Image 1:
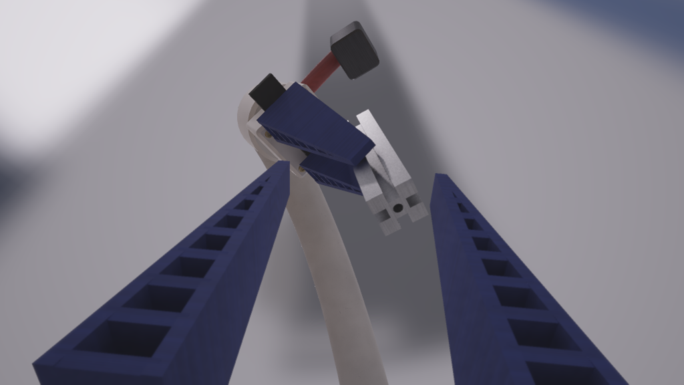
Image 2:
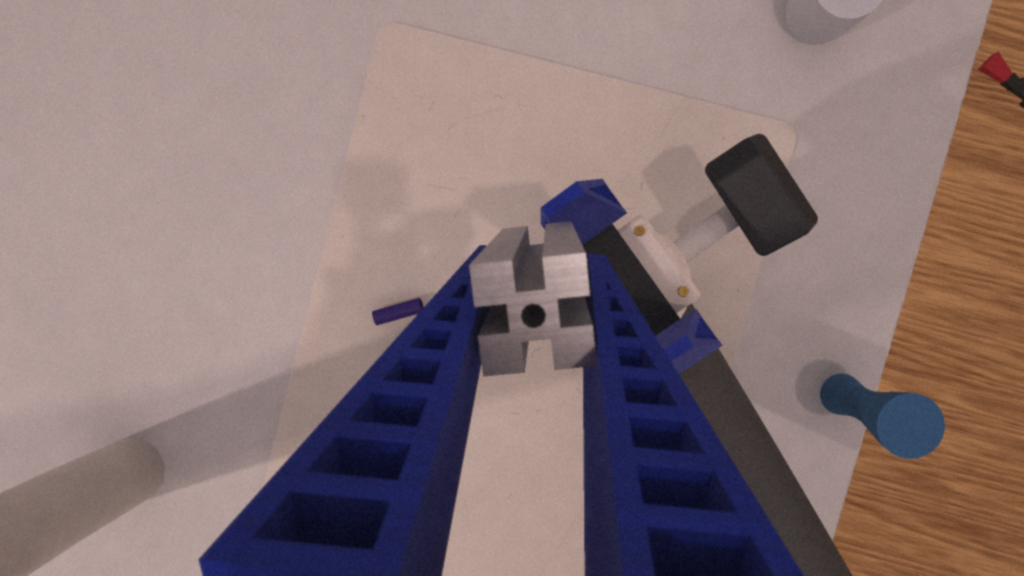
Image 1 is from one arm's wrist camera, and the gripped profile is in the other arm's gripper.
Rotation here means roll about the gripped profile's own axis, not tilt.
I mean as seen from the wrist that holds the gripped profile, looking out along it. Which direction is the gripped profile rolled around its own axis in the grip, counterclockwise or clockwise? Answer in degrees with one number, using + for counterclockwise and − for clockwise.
11
